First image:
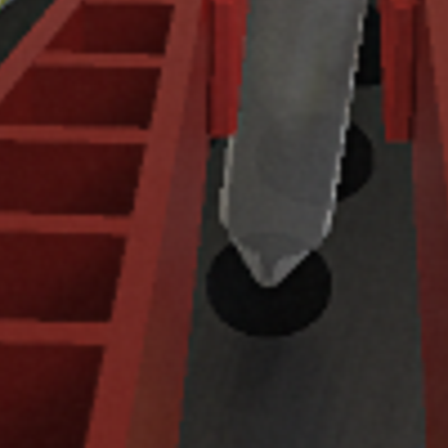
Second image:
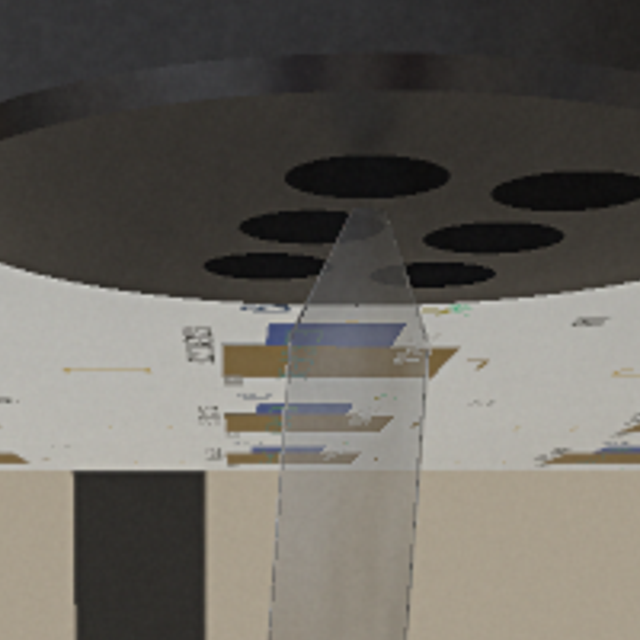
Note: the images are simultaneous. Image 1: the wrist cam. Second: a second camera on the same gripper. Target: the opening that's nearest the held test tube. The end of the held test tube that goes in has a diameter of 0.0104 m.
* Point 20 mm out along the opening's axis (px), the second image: x=368, y=450
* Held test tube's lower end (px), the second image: x=369, y=212
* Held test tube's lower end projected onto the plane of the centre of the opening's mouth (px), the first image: x=267, y=292
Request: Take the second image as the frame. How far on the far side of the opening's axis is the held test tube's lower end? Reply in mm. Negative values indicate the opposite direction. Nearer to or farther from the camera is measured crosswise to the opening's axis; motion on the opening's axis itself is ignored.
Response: -1
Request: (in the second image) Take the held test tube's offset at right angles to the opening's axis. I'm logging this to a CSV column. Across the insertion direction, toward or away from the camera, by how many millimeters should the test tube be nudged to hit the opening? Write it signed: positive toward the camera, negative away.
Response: -1
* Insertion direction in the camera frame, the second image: [-0.01, -1.00, -0.04]
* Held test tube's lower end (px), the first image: x=267, y=274
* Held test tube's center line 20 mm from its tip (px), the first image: x=286, y=135
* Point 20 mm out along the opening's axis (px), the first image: x=270, y=144
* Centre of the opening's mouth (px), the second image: x=367, y=178
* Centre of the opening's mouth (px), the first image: x=268, y=283
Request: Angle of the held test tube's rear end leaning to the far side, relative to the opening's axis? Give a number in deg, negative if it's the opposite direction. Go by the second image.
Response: 0
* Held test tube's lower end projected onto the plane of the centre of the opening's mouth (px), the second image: x=369, y=174
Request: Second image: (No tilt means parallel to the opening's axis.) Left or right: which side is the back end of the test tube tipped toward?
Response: Left
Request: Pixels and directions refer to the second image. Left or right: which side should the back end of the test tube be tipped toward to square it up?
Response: Right
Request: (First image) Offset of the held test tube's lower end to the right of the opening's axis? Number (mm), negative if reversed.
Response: 0
